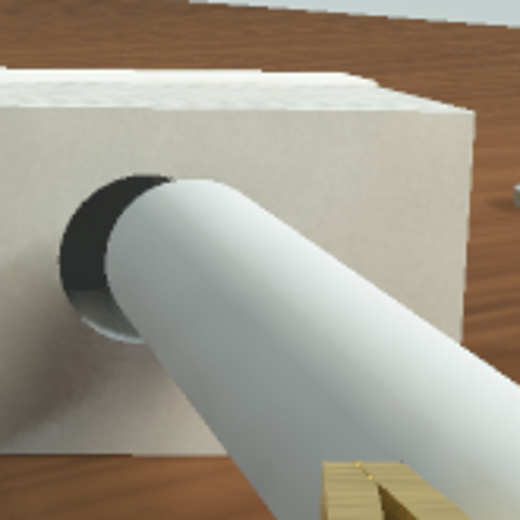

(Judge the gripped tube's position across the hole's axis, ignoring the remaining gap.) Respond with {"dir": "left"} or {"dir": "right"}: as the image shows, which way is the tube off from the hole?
{"dir": "right"}
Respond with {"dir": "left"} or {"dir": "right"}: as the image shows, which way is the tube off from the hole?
{"dir": "right"}
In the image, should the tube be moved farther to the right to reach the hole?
No
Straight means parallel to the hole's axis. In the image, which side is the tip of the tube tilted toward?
Right
